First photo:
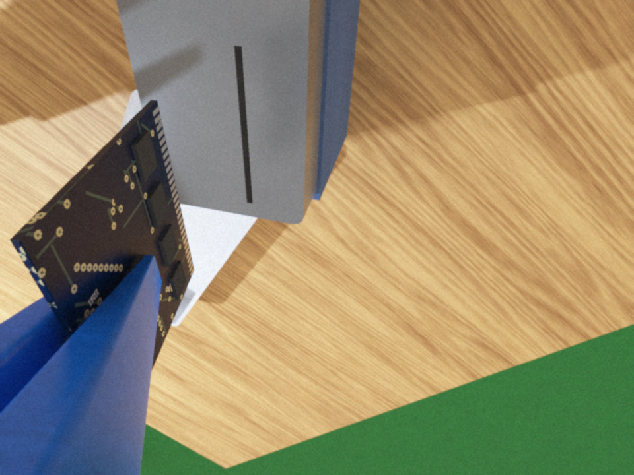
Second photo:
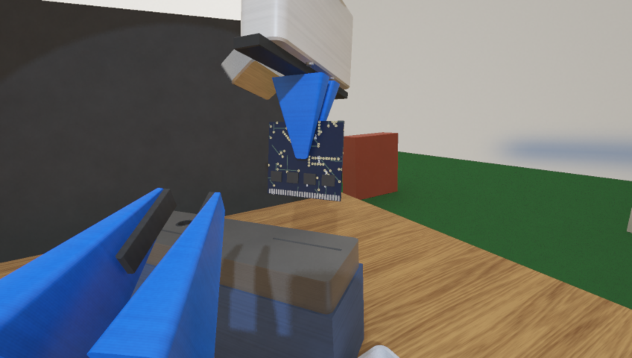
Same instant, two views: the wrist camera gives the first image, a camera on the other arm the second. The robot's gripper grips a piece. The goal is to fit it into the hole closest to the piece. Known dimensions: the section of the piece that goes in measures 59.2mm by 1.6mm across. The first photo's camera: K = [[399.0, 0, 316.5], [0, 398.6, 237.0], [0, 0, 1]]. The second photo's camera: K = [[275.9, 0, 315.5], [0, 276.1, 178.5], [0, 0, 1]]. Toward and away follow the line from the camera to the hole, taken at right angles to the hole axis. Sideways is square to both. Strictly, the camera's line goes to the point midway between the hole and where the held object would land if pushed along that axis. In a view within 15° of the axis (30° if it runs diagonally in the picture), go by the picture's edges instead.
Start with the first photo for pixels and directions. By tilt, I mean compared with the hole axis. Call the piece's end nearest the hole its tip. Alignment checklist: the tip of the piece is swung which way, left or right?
left
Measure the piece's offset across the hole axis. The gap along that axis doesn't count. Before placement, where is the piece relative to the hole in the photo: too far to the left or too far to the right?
It's too far to the left.
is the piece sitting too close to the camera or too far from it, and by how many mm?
too far from the camera, 6.5 mm
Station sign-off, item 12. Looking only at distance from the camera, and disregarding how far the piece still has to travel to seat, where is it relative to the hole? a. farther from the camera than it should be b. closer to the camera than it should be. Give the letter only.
a
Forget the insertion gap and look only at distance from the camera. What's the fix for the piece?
Move it toward the camera.
